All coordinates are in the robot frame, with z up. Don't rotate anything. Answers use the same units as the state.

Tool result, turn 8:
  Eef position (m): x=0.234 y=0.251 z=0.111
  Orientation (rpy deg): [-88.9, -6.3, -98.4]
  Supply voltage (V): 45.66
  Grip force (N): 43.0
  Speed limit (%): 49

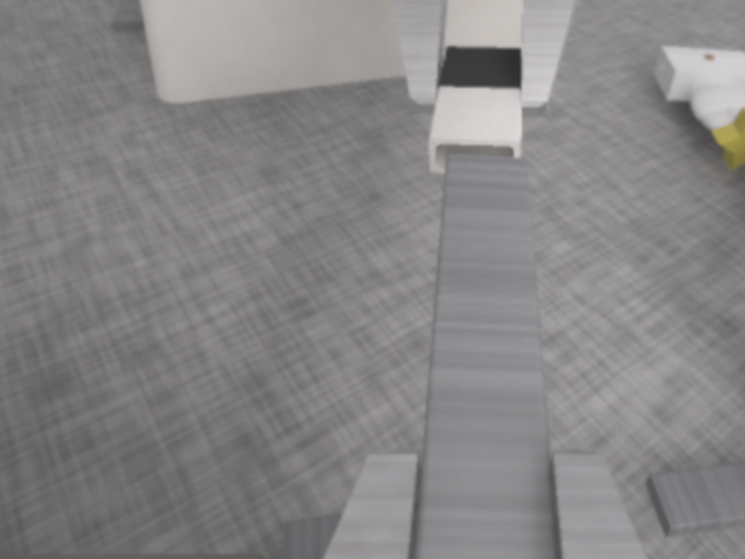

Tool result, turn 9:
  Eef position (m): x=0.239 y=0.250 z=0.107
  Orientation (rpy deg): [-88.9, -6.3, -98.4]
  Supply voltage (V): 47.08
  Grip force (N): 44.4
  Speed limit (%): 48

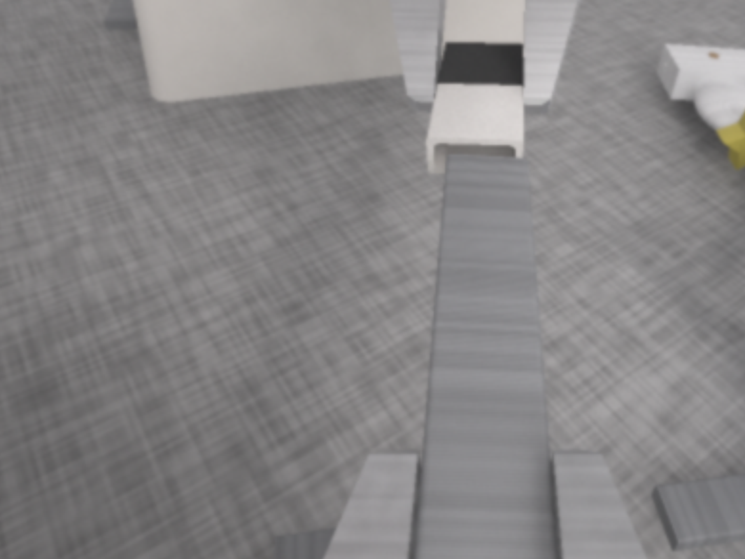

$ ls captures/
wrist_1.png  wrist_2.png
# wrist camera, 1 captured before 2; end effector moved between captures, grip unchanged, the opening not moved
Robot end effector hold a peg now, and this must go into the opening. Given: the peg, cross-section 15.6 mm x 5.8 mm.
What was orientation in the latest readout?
[-88.9, -6.3, -98.4]
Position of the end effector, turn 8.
x=0.234 y=0.251 z=0.111
